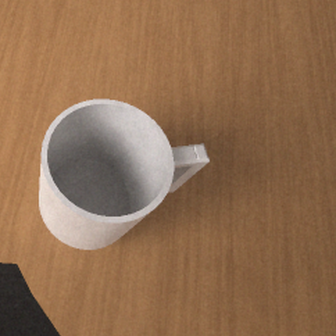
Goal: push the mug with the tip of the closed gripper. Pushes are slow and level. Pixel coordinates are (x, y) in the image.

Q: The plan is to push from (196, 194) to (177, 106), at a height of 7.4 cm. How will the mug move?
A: It slides, and turns counterclockwise by about 40° (seen from above).
